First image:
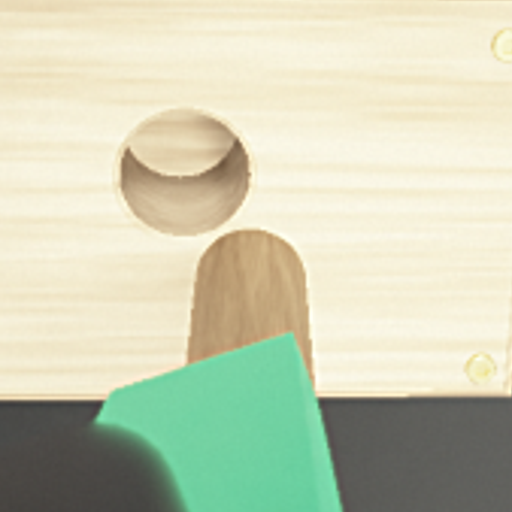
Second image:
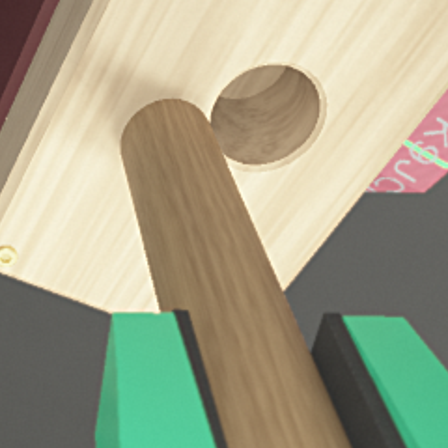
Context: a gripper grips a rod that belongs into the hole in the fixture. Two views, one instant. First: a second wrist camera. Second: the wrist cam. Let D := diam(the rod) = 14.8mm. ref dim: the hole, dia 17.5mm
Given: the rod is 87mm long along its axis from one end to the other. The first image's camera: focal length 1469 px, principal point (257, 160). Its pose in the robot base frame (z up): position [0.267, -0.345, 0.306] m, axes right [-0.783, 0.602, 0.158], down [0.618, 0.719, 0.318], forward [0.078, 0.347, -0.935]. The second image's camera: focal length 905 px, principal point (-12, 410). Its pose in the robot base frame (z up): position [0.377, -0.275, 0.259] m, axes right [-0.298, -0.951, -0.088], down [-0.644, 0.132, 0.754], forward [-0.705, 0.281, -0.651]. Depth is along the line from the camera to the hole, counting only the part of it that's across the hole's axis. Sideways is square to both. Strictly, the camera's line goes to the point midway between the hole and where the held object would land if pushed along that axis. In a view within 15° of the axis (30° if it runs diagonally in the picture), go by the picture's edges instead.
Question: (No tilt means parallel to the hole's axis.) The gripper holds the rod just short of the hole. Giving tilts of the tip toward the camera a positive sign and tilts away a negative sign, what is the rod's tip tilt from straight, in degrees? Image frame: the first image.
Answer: -2.5°
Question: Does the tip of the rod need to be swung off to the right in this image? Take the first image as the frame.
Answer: No.
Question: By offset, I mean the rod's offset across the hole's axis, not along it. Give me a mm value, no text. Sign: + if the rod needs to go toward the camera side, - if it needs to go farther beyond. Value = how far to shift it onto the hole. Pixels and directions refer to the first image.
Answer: 14.7
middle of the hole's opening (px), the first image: (185, 177)
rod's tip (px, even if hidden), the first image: (250, 277)
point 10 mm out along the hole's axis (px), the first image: (187, 203)
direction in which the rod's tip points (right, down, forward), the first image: [0.00, -0.29, 0.96]
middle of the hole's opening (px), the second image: (265, 119)
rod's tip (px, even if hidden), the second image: (164, 139)
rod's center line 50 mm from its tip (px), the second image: (224, 318)
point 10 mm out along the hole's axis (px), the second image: (275, 150)
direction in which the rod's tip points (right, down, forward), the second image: [0.00, -0.66, 0.75]
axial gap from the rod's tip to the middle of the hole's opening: 1.9 mm
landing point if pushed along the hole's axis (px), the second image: (163, 134)
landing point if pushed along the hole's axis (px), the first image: (249, 272)
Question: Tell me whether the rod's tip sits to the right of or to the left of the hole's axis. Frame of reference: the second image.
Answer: left
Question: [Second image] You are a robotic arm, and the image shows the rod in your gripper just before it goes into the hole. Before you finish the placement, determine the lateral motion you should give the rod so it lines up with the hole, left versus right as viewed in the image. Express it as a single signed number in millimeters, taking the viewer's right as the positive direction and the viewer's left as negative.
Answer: +15.9 mm
